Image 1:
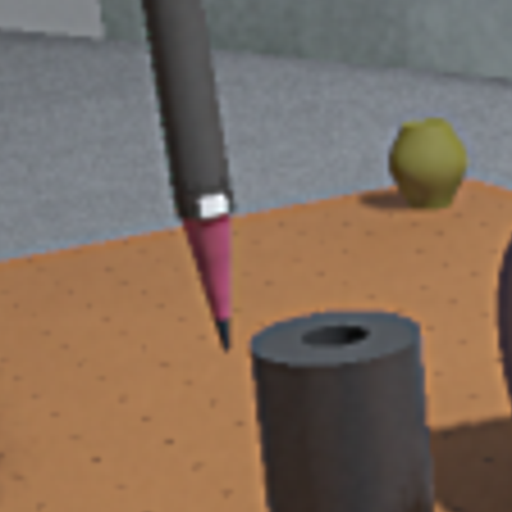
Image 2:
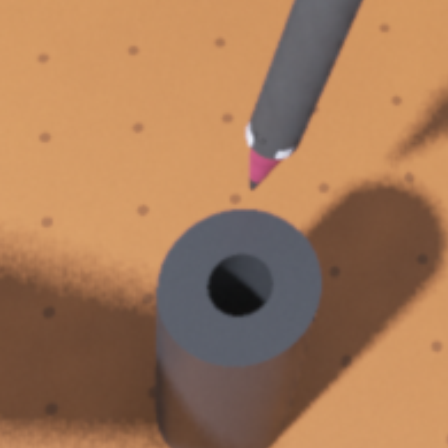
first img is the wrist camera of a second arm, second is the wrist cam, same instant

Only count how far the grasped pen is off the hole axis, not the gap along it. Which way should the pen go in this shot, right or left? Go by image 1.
It should go right.
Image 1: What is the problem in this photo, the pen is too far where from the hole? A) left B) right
A
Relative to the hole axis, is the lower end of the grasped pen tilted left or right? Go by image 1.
Right
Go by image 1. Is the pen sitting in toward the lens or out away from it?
in
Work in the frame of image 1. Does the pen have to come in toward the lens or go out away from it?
out
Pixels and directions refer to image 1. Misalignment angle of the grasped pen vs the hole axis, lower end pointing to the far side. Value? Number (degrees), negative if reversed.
-6
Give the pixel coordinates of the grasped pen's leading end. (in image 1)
(226,351)
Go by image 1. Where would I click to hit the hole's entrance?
(334,335)
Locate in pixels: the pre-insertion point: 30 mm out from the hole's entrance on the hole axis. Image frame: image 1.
(312,95)
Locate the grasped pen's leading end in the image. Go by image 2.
(252,188)
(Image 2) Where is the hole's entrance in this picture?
(240,285)
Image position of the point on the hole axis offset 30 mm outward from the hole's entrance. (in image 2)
(252,196)
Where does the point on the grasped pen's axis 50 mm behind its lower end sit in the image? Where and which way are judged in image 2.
(326,5)
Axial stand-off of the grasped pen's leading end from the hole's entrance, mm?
0 mm
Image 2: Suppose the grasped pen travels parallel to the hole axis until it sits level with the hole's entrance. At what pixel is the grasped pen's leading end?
(252,188)
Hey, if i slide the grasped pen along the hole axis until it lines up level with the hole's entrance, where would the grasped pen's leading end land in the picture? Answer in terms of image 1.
(226,352)
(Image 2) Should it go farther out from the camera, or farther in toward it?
Farther in toward the camera, 13 mm.
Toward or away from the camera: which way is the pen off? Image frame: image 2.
Away from the camera
